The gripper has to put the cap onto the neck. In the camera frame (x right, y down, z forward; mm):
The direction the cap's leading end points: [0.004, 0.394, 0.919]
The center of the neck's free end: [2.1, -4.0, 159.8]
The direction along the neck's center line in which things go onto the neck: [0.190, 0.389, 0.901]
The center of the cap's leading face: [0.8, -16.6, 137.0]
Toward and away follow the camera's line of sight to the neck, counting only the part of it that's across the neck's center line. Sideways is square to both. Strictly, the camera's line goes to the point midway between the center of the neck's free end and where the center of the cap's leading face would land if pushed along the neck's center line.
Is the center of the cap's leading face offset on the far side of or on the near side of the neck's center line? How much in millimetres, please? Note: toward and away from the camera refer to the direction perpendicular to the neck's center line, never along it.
1.1 mm to the far side
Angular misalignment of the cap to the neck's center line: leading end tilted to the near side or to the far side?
Far side
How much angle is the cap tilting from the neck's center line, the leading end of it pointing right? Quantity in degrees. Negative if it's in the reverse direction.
-10.1
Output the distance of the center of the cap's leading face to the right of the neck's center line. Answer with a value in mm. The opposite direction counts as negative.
4.3
